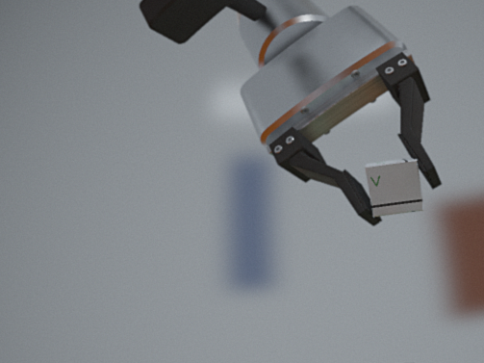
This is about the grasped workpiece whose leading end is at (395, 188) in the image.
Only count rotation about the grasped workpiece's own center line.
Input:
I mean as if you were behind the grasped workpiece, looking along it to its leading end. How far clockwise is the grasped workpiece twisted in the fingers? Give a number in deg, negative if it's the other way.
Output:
-25
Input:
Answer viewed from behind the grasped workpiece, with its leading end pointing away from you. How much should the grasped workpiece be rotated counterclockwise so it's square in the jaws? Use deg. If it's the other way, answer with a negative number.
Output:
-25
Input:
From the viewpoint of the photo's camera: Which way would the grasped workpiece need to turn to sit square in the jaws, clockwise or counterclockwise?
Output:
Counterclockwise
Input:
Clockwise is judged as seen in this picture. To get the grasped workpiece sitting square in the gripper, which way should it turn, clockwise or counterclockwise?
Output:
Counterclockwise
